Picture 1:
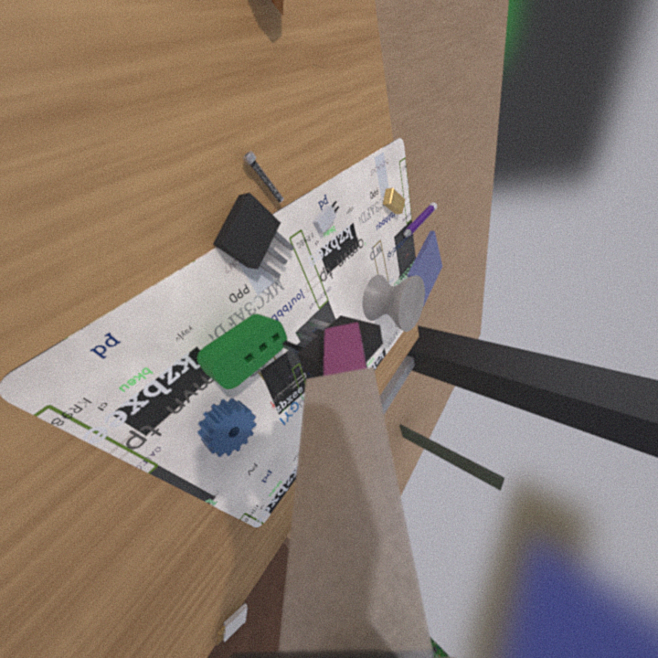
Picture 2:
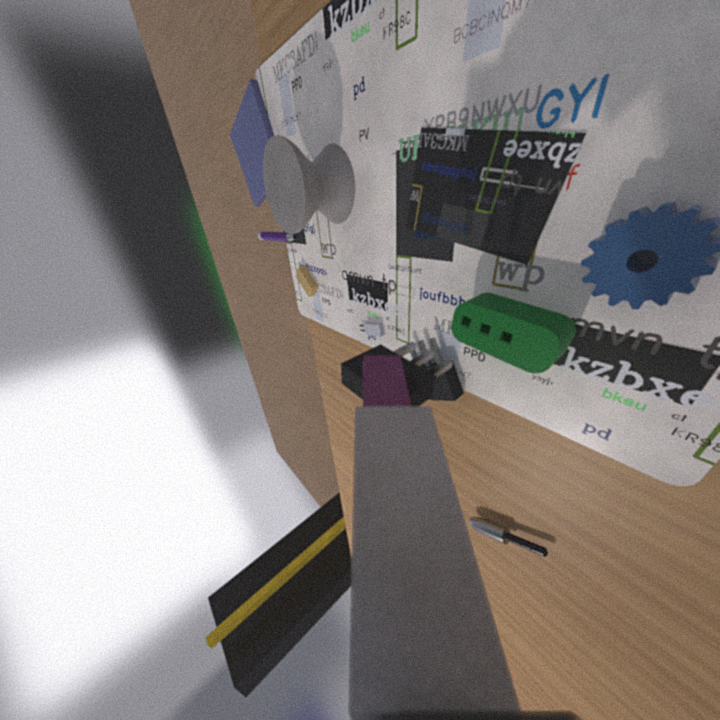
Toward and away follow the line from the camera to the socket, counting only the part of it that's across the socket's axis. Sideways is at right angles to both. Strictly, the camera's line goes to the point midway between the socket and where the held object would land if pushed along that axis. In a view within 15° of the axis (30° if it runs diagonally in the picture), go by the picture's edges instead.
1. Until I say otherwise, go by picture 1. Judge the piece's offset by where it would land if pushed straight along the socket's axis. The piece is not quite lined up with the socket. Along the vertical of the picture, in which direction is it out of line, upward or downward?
Upward
